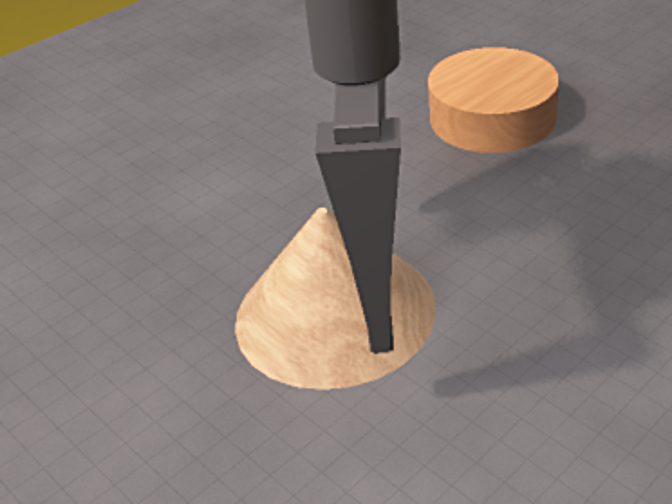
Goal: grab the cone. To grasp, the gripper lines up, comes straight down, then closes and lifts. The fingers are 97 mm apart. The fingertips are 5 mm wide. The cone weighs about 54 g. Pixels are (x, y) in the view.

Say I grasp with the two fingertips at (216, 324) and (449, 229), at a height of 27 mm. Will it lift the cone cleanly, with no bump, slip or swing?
No.
